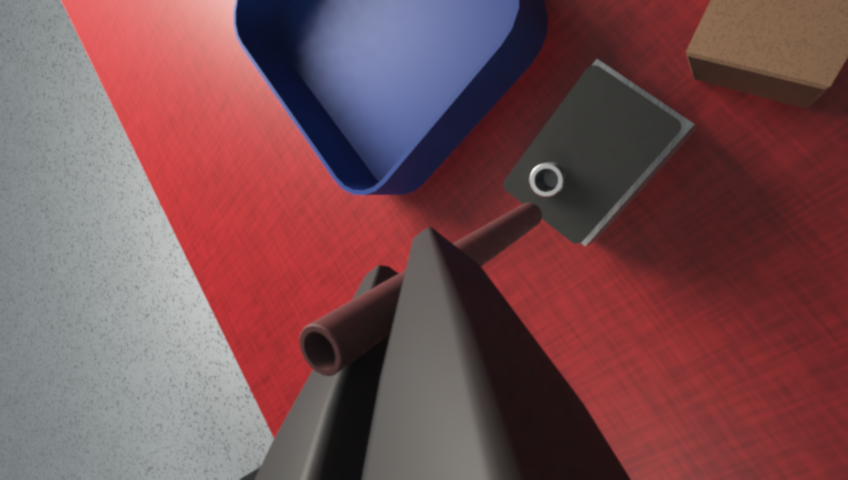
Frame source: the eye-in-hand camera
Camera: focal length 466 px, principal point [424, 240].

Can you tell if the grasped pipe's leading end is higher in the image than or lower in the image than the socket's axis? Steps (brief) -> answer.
Leading end at [529, 215], socket at [546, 180]
Gap along the axis ≈ 29.9 mm
Pushed straight in, it lands at [546, 204]
Its miss has a component of 23.8 px toward the bottom of the picture
Scale that way ≈ 2.56 px/mm
Offset = 23.8 / 2.56 = 9.3 mm
=> lower
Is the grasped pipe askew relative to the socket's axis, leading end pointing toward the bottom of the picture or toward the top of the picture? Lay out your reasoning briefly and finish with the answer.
Leading end at [529, 215]
50 mm back along its center line: [466, 256]
If it were straight, that would be at [482, 245]
The difference has a component of 12.6 px toward the bottom of the picture
At about 3.98 px/mm, that's 12.6 / 3.98 = 3.2 mm
Its rear end leans asin(3.2 / 50) = 4° that way, so its leading end points toward the top of the picture
=> up
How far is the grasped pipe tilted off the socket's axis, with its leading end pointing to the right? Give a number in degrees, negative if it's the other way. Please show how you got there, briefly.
Leading end at [529, 215]
50 mm back along its center line: [466, 256]
If it were straight, that would be at [482, 245]
The difference has a component of 16.2 px to the left
At about 3.9 px/mm, that's 16.2 / 3.9 = 4.2 mm
Its rear end leans asin(4.2 / 50) = 5° that way, so its leading end points to the right
=> 5
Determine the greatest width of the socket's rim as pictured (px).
24 px
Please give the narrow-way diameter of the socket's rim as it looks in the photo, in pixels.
23 px
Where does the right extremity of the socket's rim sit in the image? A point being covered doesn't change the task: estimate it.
[558, 180]
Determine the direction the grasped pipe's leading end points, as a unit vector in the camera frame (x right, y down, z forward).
[0.50, -0.25, 0.83]
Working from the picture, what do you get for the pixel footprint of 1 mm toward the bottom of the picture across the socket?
2.6
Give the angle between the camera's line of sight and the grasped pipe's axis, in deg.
21°
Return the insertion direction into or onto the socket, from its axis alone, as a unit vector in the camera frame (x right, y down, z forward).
[0.43, -0.19, 0.88]
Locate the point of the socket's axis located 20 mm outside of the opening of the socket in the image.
[534, 184]
